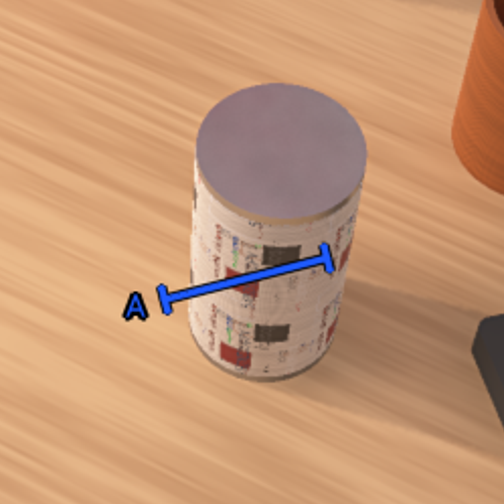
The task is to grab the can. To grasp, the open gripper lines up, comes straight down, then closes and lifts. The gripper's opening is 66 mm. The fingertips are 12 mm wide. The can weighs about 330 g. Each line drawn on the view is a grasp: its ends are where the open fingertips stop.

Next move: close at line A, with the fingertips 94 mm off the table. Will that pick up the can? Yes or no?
No
